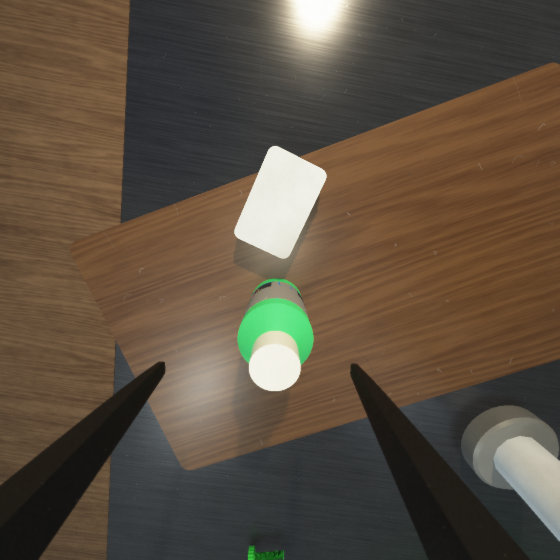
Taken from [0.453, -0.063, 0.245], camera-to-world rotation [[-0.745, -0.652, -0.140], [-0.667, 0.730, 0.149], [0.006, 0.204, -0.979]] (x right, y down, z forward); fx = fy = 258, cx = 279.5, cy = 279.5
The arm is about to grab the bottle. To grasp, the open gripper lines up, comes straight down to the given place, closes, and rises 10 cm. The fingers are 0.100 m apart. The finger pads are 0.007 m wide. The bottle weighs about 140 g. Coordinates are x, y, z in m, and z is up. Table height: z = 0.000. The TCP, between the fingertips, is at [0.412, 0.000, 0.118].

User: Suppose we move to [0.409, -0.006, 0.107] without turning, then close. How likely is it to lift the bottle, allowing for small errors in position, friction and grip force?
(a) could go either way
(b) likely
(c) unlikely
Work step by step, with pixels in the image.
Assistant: Open fingertips: [184, 351] and [356, 353]
Their height above the table: 0.107 m
Way in: clear.
The fingers overlap it by 0.011 m from their tips.
Width at the pads: 0.027 m
Once gripped, the pads press on it head-on.
Weight: about 140 g
Center of mass: [275, 322], 0.003 m horizontally from the middle of where it's gripped
The pads can hold that.
Answer: b

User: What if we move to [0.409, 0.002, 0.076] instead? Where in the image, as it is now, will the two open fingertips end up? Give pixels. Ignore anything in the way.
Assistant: [193, 338] and [335, 340]

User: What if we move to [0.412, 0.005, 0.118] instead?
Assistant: [160, 372] and [344, 374]

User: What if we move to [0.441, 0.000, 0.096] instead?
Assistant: [142, 317] and [306, 319]

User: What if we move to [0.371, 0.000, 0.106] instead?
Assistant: [228, 396] and [392, 398]
